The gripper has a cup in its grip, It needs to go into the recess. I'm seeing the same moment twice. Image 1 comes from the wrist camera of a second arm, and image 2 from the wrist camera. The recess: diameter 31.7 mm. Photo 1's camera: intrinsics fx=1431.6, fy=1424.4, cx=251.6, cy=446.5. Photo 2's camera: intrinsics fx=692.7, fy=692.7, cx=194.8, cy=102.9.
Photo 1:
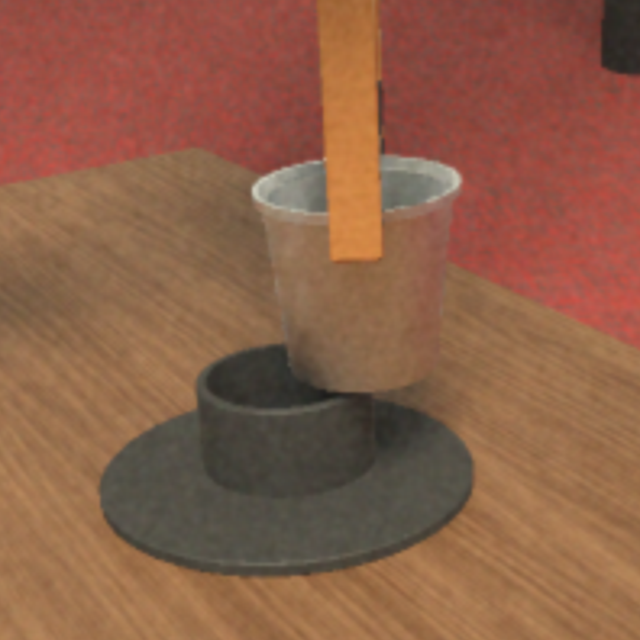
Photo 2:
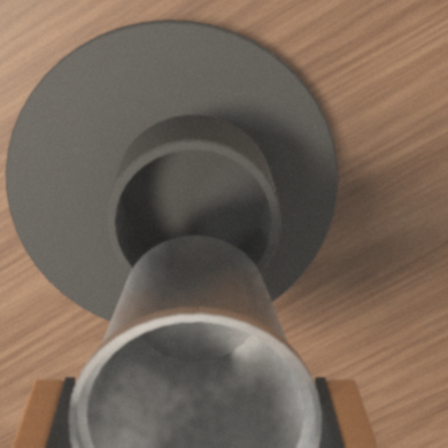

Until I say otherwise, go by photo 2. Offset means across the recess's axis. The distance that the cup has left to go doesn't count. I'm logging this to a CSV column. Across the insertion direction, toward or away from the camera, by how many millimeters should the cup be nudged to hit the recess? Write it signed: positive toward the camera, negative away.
16
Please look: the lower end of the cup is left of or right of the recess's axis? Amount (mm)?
0 mm
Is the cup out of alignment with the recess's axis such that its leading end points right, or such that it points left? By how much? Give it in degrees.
0°
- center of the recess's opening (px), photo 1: (283, 375)
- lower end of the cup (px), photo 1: (363, 362)
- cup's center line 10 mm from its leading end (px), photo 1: (361, 315)
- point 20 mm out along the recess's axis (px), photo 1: (276, 281)
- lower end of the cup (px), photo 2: (195, 300)
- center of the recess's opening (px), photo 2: (193, 224)
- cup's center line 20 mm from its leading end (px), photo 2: (195, 360)
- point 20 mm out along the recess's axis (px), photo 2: (193, 272)
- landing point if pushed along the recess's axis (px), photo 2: (195, 295)
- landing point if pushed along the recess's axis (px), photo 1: (364, 372)
